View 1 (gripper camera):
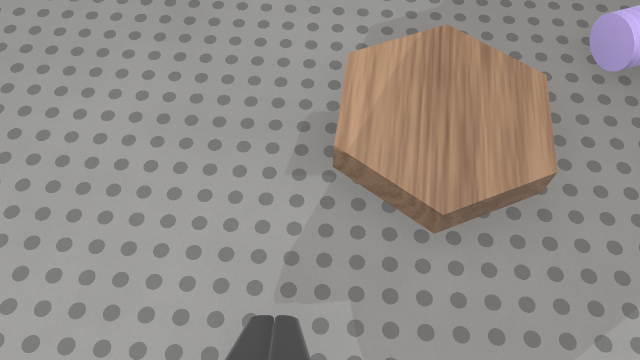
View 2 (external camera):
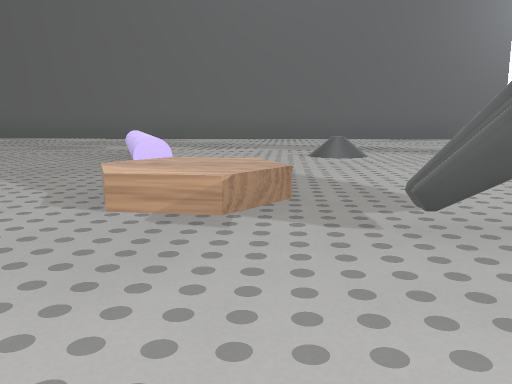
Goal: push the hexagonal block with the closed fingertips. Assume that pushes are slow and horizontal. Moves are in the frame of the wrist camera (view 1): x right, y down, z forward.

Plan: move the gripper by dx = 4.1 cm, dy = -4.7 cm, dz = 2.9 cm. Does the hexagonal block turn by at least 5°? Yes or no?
No

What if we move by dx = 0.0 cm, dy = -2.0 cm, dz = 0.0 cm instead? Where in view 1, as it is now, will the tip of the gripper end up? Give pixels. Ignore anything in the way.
(274, 246)
